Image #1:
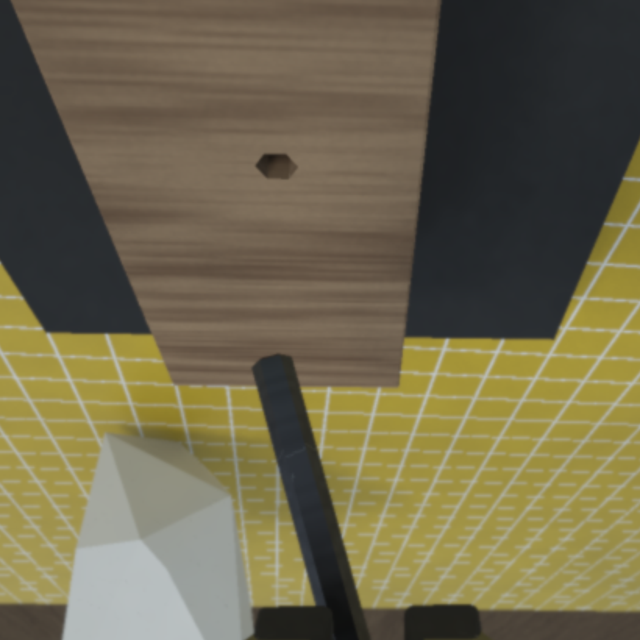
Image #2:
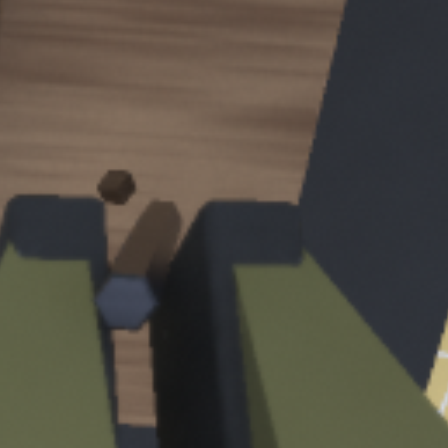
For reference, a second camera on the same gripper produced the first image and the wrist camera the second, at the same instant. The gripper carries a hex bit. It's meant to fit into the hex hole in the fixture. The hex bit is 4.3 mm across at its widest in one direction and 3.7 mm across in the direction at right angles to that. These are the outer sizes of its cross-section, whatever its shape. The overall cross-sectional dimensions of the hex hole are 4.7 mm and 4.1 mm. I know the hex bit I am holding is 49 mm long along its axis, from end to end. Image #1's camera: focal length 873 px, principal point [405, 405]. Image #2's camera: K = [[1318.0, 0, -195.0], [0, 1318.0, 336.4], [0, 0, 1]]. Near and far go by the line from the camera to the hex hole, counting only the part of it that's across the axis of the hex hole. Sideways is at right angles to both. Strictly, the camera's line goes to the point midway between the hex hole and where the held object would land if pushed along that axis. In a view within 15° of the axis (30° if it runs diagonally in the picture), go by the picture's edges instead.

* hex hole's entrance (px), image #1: [276, 166]
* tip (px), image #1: [271, 359]
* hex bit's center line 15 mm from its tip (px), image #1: [309, 500]
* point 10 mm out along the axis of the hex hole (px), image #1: [272, 243]
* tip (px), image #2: [161, 219]
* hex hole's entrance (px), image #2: [116, 187]
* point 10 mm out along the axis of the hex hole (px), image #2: [133, 217]
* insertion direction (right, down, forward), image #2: [0.03, -0.43, 0.90]
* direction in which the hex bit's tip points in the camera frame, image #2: [0.30, -0.19, 0.93]
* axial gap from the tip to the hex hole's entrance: 21 mm
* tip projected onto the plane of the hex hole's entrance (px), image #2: [121, 152]
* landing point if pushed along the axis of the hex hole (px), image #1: [280, 191]
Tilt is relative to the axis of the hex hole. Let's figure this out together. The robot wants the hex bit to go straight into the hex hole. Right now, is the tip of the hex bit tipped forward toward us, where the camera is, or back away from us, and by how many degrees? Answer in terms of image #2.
Back away from us, 20 degrees.
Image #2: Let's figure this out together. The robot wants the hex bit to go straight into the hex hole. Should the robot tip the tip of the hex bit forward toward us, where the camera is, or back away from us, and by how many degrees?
Forward toward us, 20 degrees.
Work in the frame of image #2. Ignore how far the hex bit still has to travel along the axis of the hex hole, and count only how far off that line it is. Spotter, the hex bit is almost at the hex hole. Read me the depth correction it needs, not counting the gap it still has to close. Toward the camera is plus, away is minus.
-3 mm
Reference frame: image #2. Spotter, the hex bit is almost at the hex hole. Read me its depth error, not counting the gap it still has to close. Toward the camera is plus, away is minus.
+3 mm
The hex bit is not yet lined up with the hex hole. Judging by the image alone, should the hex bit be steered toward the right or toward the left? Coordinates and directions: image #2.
Toward the left
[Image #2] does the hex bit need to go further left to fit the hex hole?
yes
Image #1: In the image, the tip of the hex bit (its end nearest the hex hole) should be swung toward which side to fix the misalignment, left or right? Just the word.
right
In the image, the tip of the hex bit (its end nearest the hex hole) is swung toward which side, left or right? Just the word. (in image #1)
left
